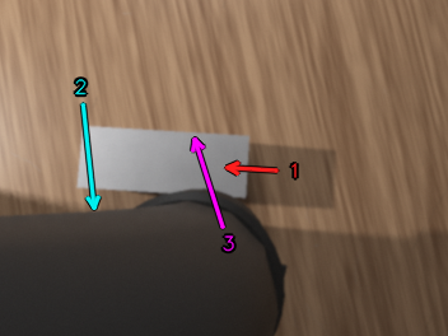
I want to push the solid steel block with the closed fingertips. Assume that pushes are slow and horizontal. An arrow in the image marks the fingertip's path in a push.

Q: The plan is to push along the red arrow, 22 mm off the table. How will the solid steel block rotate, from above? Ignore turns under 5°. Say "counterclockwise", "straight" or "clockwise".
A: straight
